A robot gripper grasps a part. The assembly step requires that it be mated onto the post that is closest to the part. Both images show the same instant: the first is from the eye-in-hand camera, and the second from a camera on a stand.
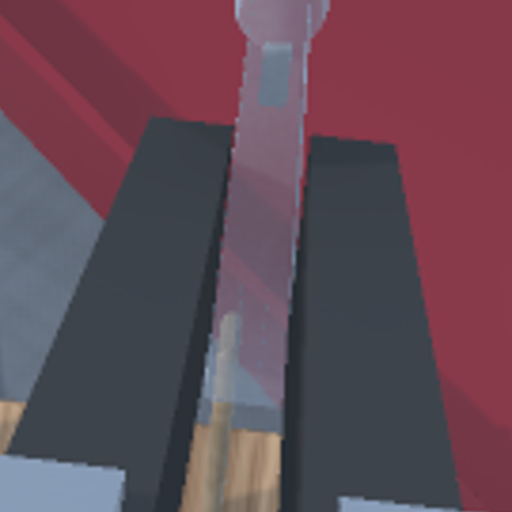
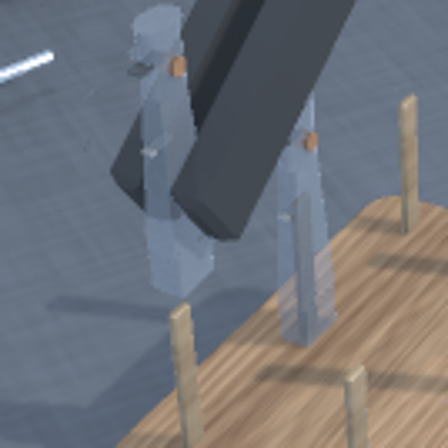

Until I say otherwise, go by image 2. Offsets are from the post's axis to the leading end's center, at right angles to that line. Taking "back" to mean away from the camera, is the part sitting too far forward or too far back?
too far back
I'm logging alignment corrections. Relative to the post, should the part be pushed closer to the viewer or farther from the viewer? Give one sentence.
It should be pushed closer to the viewer.
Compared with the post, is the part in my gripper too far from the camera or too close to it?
It's too far from the camera.
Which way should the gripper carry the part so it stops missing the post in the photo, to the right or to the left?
It should carry it to the left.
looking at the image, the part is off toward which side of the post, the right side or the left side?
the right side
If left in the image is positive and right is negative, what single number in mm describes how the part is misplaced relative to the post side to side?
-2 mm
